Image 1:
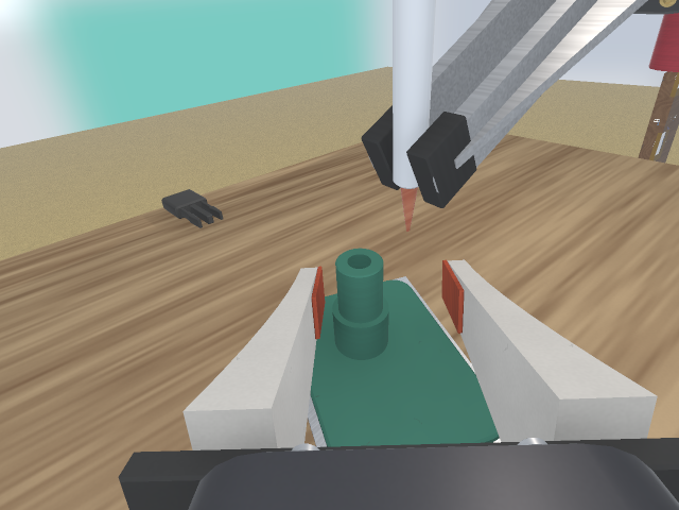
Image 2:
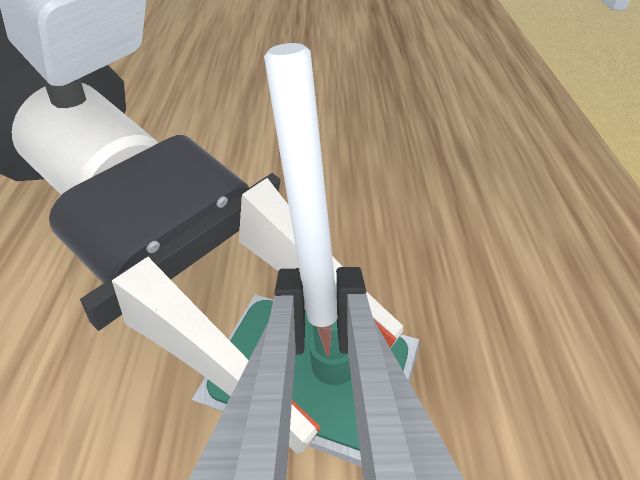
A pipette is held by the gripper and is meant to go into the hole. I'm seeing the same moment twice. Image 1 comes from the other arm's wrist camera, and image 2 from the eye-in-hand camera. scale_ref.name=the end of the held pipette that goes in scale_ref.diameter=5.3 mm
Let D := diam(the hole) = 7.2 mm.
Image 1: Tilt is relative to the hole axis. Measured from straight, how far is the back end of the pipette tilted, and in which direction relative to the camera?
6°, toward the camera
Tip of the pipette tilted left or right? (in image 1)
Right
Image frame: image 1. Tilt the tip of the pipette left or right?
Left
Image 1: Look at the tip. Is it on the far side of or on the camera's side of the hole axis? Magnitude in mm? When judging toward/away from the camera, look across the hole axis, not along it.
far side, 12.2 mm
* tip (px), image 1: (408, 230)
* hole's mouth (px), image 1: (359, 261)
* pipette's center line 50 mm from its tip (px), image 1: (412, 61)
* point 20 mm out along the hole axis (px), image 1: (357, 201)
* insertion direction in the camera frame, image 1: [0.05, 0.81, 0.59]
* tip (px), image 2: (328, 354)
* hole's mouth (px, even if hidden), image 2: (332, 312)
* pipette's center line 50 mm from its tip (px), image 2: (311, 230)
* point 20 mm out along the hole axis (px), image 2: (330, 274)
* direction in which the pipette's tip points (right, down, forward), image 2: [0.10, 0.78, 0.62]
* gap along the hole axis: 3.2 mm
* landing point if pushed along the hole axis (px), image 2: (328, 360)
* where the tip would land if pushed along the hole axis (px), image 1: (407, 239)
